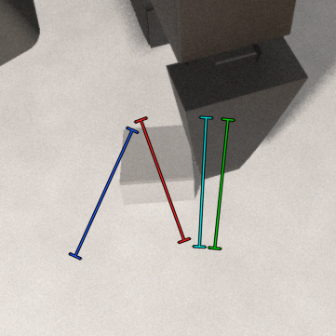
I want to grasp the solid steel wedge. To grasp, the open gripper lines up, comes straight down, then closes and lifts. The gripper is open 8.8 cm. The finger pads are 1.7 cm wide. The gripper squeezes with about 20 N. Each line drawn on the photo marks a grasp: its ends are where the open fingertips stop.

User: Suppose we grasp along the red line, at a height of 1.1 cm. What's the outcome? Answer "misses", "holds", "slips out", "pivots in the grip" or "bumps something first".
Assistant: slips out
